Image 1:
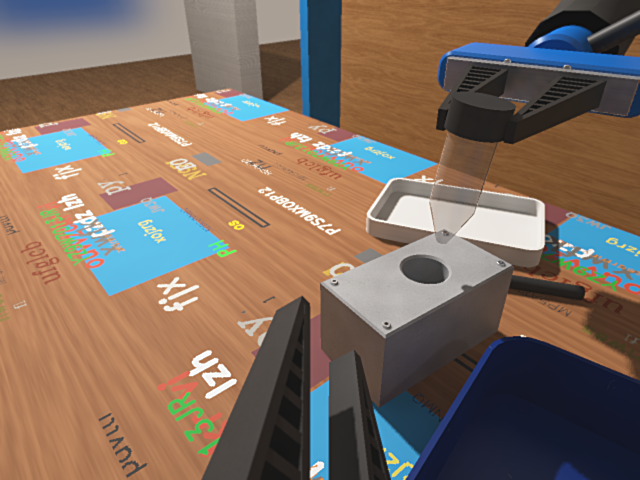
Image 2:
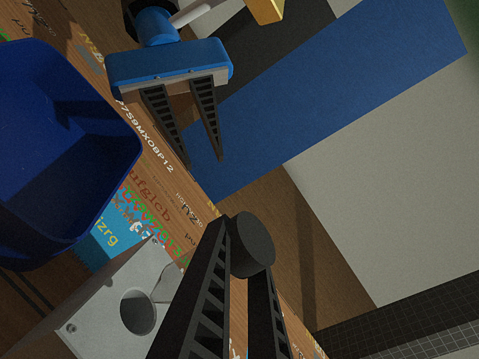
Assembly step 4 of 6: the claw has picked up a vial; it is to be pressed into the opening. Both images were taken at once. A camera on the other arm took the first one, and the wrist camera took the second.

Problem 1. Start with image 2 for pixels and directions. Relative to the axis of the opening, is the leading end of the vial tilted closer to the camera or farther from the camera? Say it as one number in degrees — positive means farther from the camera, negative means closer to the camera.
6
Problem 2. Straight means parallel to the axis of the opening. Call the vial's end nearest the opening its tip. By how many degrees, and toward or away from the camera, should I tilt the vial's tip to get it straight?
6 degrees, toward the camera.
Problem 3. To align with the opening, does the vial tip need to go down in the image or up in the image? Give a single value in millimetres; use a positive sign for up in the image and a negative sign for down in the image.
-3
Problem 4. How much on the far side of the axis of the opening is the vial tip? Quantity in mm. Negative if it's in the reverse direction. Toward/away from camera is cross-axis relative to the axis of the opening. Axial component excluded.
-6
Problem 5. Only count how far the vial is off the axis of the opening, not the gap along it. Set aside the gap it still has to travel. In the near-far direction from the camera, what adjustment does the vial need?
Move it farther from the camera.
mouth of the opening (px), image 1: (425, 268)
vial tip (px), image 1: (441, 241)
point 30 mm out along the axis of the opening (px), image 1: (431, 222)
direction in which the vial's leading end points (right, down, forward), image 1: [-0.11, 0.84, 0.53]
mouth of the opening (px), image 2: (139, 310)
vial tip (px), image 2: (153, 297)
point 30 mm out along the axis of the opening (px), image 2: (176, 291)
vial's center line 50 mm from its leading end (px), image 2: (216, 261)
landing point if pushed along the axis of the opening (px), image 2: (130, 309)
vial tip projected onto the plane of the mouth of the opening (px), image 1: (437, 269)
